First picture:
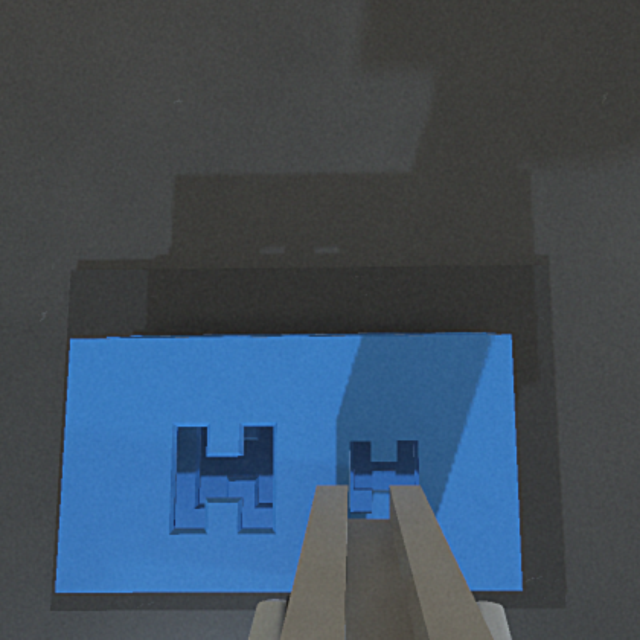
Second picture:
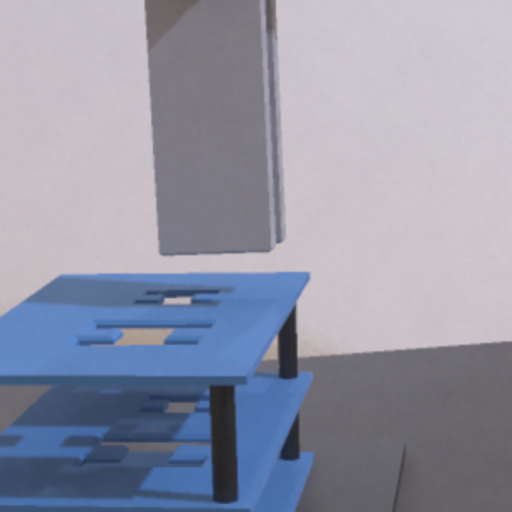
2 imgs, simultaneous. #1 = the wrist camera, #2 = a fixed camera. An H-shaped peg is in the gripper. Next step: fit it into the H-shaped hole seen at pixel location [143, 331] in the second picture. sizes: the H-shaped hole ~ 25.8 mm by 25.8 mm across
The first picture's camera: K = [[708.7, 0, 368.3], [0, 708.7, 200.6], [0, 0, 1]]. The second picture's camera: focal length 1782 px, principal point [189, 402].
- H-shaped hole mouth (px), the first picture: [223, 477]
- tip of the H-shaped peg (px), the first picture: [368, 540]
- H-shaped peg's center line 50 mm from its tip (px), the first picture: [375, 620]
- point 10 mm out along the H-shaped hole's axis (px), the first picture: [214, 486]
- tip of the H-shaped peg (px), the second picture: [224, 248]
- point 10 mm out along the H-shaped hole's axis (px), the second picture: [141, 285]
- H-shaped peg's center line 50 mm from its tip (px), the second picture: [212, 26]
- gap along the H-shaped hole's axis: 12.0 mm
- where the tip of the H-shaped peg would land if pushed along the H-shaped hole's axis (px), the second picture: [225, 299]
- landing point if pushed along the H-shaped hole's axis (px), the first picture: [369, 526]
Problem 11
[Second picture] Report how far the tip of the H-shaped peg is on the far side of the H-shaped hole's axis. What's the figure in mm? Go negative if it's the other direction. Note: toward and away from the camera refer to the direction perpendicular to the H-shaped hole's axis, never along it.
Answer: 35.4
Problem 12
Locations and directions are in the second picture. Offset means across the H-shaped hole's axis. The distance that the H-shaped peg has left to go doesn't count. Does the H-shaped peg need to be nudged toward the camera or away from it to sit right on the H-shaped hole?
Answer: Toward it
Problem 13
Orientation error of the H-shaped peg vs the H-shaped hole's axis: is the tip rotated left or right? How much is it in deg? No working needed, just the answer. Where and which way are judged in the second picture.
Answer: right, 1°
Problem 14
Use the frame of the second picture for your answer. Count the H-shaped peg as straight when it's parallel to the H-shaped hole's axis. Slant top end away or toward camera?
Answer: toward
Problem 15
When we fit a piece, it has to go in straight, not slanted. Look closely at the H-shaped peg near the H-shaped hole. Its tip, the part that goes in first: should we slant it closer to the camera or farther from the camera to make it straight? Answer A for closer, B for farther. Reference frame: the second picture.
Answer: B
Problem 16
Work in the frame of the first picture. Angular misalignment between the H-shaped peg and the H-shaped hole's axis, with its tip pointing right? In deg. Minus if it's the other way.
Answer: -2
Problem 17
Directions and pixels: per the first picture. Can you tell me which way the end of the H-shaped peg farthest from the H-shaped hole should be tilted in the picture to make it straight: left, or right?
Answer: Left
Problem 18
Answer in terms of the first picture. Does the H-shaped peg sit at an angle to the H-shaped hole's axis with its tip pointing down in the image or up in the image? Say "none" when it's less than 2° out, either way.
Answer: none
